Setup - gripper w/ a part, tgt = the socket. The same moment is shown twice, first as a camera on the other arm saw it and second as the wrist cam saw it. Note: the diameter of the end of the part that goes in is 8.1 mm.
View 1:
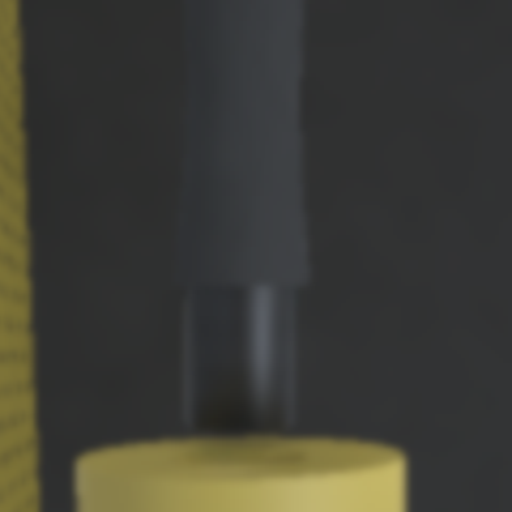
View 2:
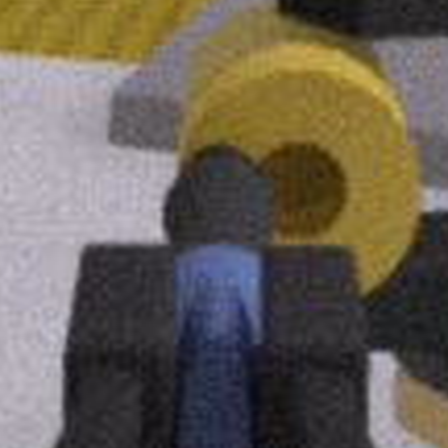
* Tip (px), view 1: (239, 427)
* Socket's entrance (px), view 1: (239, 457)
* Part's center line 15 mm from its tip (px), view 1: (241, 222)
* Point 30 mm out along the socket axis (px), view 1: (234, 10)
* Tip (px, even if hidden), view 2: (219, 185)
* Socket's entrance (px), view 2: (298, 191)
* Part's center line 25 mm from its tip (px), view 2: (218, 262)
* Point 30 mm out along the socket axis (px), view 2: (311, 295)
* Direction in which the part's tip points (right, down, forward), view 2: [-0.01, -0.05, 1.00]
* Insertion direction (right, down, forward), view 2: [-0.01, -0.07, 1.00]
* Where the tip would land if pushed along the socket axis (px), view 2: (219, 181)
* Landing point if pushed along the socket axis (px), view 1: (239, 444)
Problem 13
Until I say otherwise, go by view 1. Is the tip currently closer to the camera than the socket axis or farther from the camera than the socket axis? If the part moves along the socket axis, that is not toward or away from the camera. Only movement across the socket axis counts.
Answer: Farther
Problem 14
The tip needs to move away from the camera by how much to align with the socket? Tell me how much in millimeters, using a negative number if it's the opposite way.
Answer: -7
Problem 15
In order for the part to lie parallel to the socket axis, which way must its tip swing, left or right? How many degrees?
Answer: 1° right
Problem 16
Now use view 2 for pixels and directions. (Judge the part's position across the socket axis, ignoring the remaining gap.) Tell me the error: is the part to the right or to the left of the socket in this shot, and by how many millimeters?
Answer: To the left, 7 millimeters
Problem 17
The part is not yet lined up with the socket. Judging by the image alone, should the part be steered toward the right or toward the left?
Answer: Toward the right
